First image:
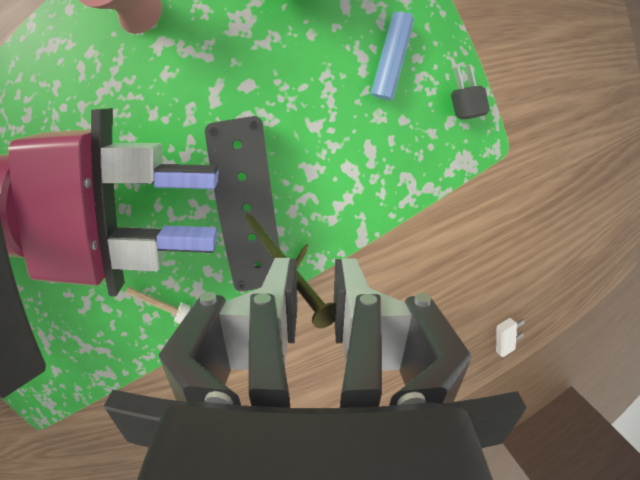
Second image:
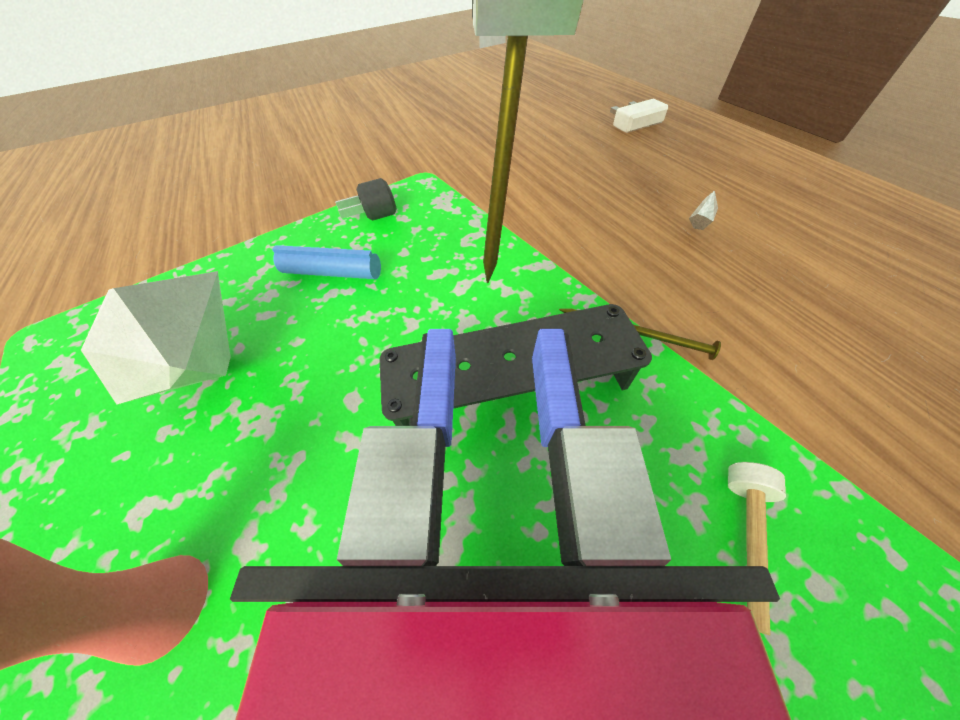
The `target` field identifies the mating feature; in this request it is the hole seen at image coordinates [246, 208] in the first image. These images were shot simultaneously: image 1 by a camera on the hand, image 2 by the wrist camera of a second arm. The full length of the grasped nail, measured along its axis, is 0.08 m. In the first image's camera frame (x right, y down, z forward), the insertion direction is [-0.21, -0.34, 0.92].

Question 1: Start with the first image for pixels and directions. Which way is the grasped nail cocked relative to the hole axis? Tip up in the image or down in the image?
up
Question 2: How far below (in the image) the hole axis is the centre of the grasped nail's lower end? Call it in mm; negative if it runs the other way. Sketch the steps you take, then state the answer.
Tip at (245, 213), hole at (246, 208)
Gap along the axis ≈ 42.4 mm
Pushed straight in, it lands at (246, 195)
Its miss has a component of 12.6 px up in the image
Scale that way ≈ 1.55 px/mm
Offset = 12.6 / 1.55 = 8.1 mm
Answer: -8.1
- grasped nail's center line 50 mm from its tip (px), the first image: (287, 266)
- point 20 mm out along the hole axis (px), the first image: (246, 216)
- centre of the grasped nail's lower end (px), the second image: (487, 282)
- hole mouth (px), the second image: (509, 354)
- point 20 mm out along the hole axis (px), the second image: (510, 324)
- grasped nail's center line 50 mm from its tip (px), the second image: (511, 85)
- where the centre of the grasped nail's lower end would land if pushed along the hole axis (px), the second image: (491, 357)
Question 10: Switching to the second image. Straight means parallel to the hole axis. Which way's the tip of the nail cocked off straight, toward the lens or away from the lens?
Toward
